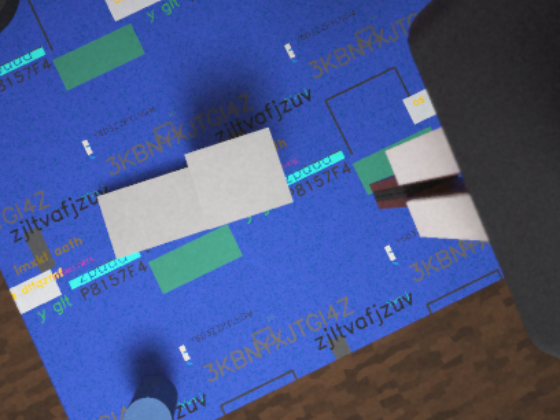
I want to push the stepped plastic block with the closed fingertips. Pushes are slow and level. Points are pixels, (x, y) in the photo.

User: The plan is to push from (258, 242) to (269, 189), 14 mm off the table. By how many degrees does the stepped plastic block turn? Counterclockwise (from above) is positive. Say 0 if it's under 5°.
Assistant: 24
